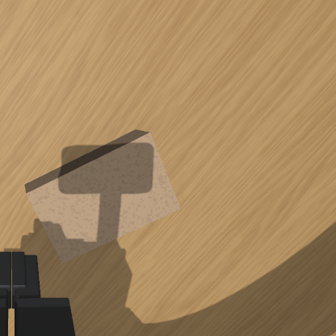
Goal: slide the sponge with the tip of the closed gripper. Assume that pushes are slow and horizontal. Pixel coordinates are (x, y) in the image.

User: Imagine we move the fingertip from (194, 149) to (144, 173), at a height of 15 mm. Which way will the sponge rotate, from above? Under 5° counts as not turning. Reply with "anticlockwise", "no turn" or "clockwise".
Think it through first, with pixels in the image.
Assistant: In the image, it goes mostly left.
The center of mass is at (99, 196).
The push's line passes through the center of mass.
Pushing left, through the center of mass, slides it with almost no turn.
Answer: no turn
